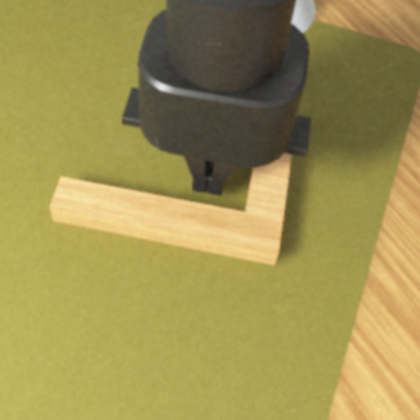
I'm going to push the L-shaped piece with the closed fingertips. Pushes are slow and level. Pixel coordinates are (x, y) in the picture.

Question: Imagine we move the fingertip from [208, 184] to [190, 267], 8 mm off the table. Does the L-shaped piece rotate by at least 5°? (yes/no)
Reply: no
